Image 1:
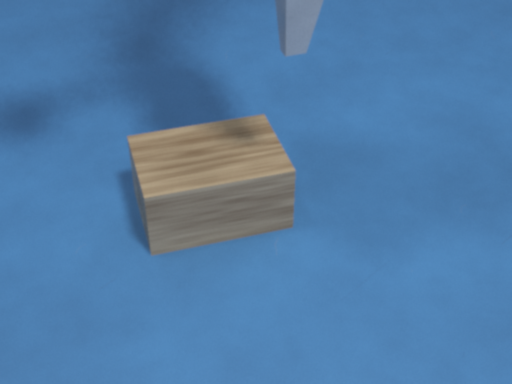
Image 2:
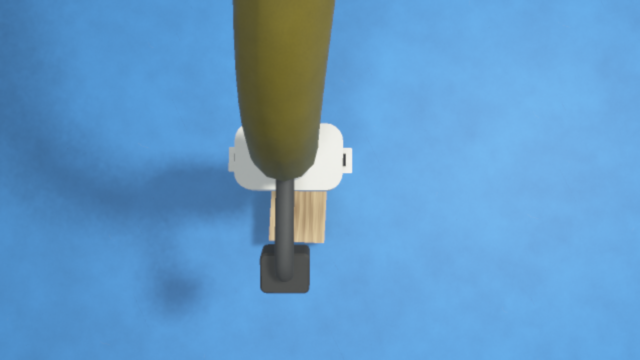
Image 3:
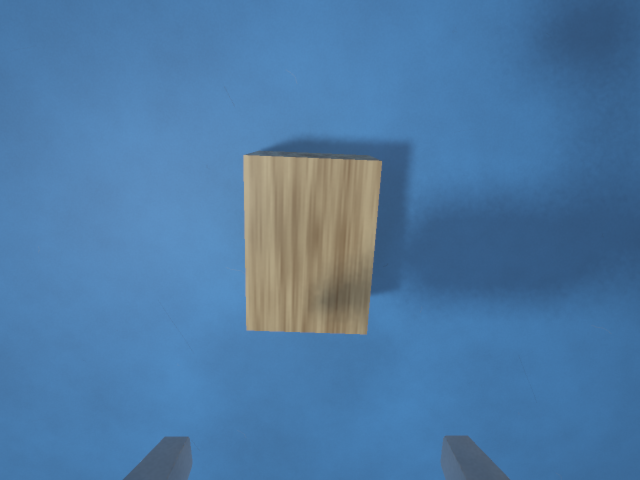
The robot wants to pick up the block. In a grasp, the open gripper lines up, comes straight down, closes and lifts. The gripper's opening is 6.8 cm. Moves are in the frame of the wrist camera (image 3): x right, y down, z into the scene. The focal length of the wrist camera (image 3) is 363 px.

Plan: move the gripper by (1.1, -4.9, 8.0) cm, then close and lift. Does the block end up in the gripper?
No.

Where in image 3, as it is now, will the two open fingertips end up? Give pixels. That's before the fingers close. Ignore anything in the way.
(271, 255) and (409, 255)

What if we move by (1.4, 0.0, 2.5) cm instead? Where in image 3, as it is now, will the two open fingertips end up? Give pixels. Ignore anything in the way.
(259, 406) and (457, 406)

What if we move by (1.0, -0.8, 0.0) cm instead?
(228, 421) and (478, 420)
